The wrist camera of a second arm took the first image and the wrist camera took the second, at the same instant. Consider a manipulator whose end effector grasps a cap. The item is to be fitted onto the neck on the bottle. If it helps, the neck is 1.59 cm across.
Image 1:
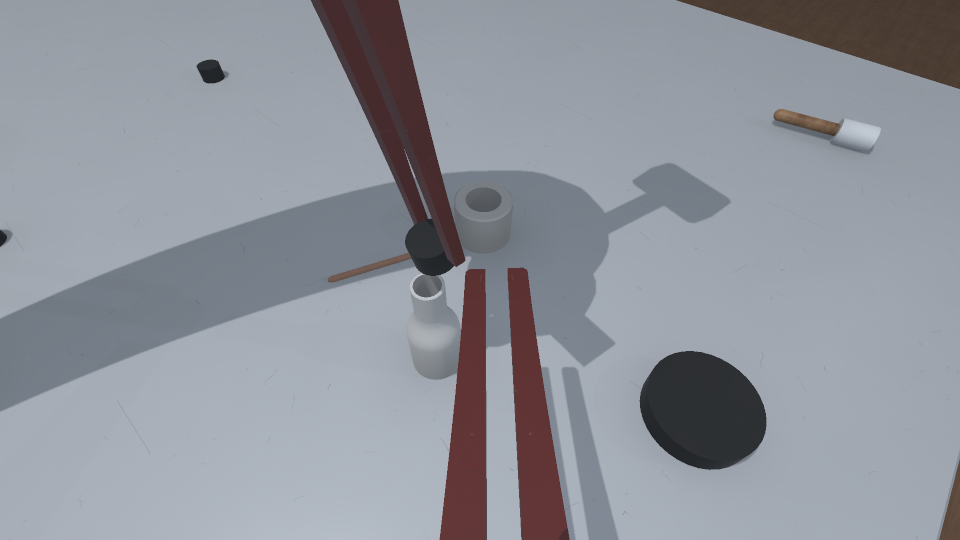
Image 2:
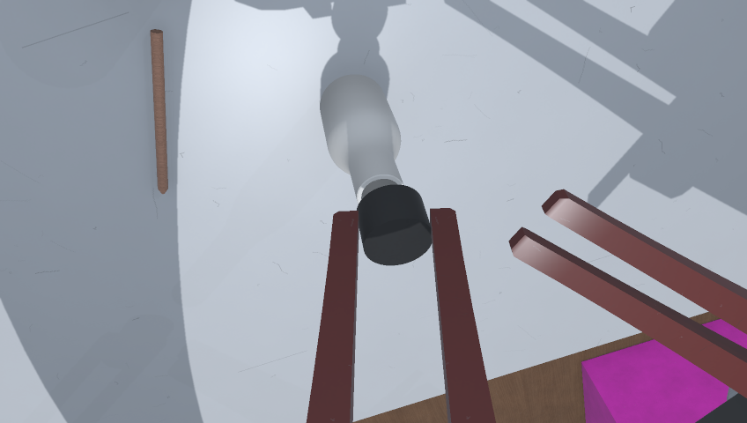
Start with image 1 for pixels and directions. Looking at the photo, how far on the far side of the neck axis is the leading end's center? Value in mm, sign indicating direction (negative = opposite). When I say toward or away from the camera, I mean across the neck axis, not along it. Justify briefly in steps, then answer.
Image 1: leading end at [436, 256], neck at [427, 285]
Image 2: leading end at [389, 208], neck at [381, 196]
Let g be the gap along the axis, d the offset away from image 1's camera, and s the offset to the right in image 1
s ≈ 5.5 mm
In image 1 it looks 11.6 mm out along the axis: 0.6 g + 0.8 d - 0.02 s = 11.6
In image 2 it looks 4.2 mm out along the axis: 0.58 g - 0.5 d - 0.64 s = 4.2
Solving: g = 15.7 mm, d = 2.8 mm
=> 2.8
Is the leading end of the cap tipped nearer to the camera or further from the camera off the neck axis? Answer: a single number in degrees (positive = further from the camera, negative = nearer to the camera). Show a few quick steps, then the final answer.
Leading end at [436, 256]
10 mm back along its center line: [430, 242]
If it were straight, that would be at [434, 240]
The difference has a component of 1.5 px nearer to the camera
At about 1.82 px/mm, that's 1.5 / 1.82 = 0.8 mm
Its back end leans asin(0.8 / 10) = 5° that way, so its leading end points further from the camera
=> 5
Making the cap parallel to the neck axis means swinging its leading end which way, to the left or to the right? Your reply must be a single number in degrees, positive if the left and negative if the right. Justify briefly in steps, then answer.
Leading end at [436, 256]
10 mm back along its center line: [430, 242]
If it were straight, that would be at [434, 240]
The difference has a component of 4.1 px to the left
At about 2.46 px/mm, that's 4.1 / 2.46 = 1.7 mm
Its back end leans asin(1.7 / 10) = 10° that way, so its leading end points to the right
=> 10
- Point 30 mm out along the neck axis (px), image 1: [420, 240]
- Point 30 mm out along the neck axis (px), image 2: [400, 255]
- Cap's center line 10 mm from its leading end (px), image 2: [396, 233]
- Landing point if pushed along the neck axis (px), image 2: [380, 179]
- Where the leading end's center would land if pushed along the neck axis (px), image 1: [438, 278]
